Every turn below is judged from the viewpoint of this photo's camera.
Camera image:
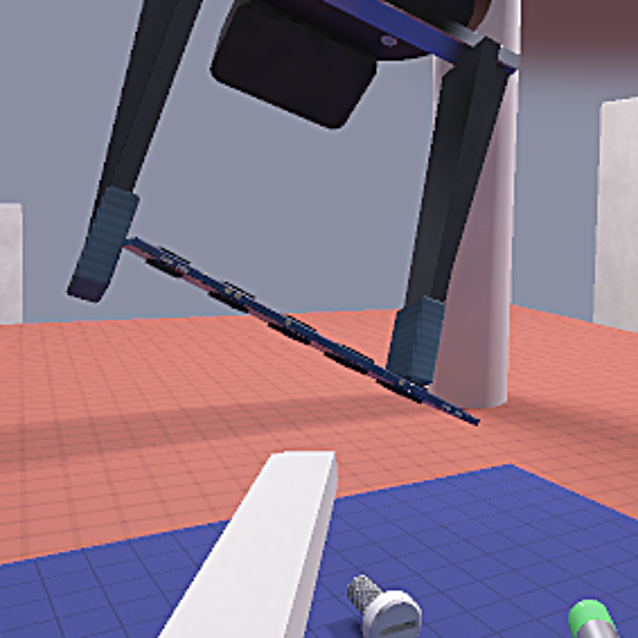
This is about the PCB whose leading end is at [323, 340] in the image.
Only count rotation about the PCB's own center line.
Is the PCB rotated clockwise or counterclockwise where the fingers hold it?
Clockwise
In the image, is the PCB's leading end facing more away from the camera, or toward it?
Toward
